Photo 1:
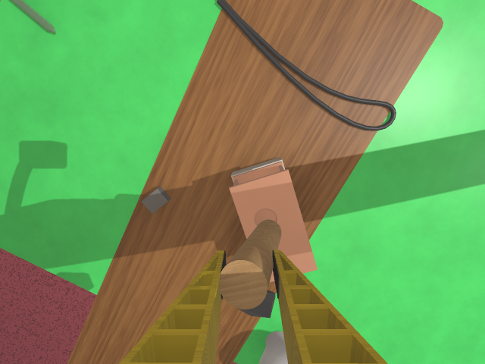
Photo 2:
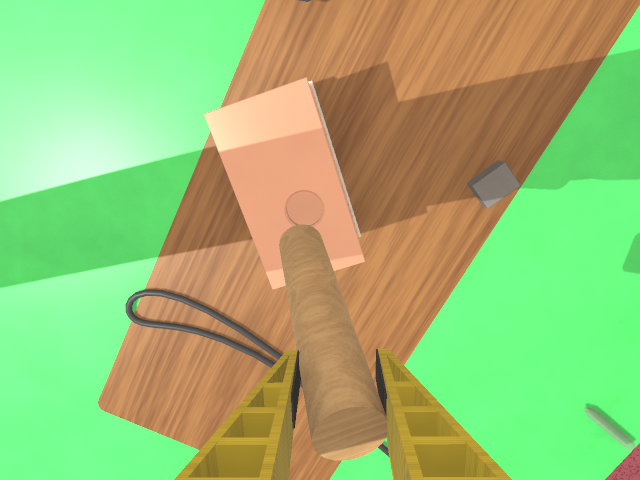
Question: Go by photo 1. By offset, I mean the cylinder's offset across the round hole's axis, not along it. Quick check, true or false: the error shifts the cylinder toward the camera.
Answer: True
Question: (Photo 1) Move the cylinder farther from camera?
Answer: Yes
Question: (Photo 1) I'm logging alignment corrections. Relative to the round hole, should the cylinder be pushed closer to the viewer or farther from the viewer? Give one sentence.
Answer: It should be pushed farther from the viewer.
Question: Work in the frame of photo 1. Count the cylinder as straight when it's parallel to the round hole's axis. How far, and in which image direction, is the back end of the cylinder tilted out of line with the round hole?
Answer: 8.0° to the left
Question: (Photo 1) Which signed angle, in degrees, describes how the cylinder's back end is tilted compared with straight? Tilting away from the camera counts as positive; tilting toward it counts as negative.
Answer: -13.1°
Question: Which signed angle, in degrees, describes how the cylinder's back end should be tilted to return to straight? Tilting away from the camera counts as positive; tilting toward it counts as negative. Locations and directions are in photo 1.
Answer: +13.1°
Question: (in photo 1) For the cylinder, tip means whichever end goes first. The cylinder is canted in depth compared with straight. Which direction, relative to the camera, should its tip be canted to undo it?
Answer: Toward the camera
